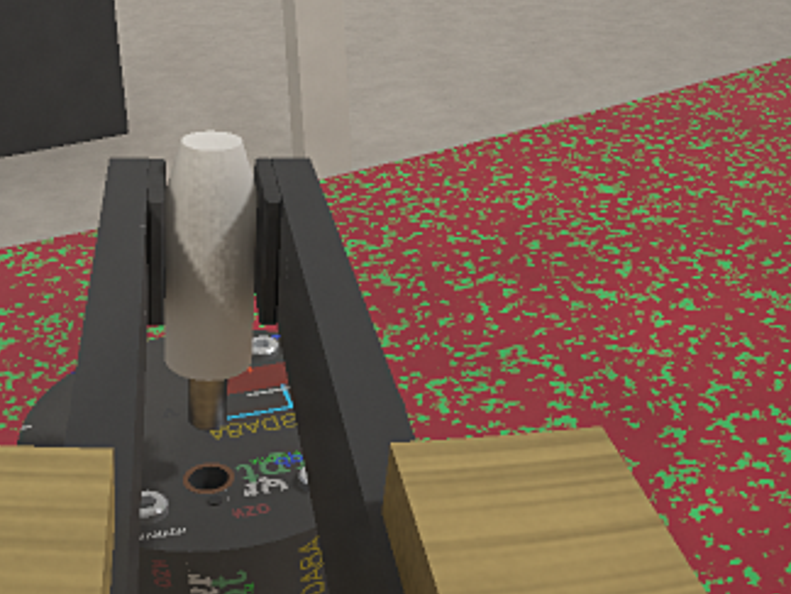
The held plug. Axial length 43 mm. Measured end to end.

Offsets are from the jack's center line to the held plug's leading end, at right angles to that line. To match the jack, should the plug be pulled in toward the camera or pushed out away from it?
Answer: Pulled in

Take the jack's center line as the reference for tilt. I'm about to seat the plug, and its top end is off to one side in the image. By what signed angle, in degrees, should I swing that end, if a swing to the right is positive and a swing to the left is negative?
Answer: -6°

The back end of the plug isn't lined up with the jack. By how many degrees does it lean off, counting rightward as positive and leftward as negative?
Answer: +6°
